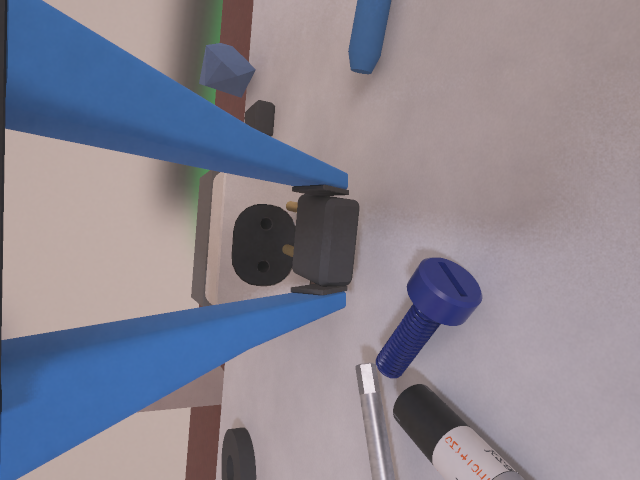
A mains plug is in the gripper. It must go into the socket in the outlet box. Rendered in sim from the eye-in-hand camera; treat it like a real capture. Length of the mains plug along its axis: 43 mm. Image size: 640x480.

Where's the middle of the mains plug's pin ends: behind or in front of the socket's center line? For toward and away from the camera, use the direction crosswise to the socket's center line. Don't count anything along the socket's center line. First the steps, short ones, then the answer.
Leading end at (288, 227), socket at (265, 245)
Gap along the axis ≈ 6.1 mm
Pushed straight in, it lands at (283, 227)
Its miss has a component of 18.4 px away from the viewer
Scale that way ≈ 2.13 px/mm
Offset = 18.4 / 2.13 = 8.6 mm
=> behind
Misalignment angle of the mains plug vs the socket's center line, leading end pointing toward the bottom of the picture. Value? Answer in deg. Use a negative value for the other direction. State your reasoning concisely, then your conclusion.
Leading end at (288, 227)
30 mm back along its center line: (323, 238)
If it were straight, that would be at (316, 225)
The difference has a component of 12.8 px toward the bottom of the picture
At about 2.66 px/mm, that's 12.8 / 2.66 = 4.8 mm
Its tail end leans asin(4.8 / 30) = 9° that way, so its leading end points toward the top of the picture
=> -9
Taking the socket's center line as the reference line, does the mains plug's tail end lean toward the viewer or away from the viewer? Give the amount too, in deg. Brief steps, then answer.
If it were straight, the mains plug would be seen about 21° from end-on
It's seen about 28° from end-on
Its tail end leans 28 - 21 = 7° away from the viewer, so its leading end points toward the viewer
=> 7° away
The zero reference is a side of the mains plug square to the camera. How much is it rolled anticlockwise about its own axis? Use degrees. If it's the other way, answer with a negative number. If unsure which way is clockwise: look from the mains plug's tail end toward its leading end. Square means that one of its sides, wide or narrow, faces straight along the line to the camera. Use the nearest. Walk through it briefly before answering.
Across its leading end, its midline runs from (285, 253) to (290, 201)
Square to the camera, that would run from (280, 252) to (295, 202)
So it's rolled about 14° anticlockwise
=> 14
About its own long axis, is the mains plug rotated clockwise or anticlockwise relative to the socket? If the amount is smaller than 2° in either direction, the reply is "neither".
anticlockwise
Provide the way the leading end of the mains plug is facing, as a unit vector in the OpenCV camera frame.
[-0.51, -0.16, 0.84]
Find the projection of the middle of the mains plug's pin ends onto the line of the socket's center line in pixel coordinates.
(269, 245)
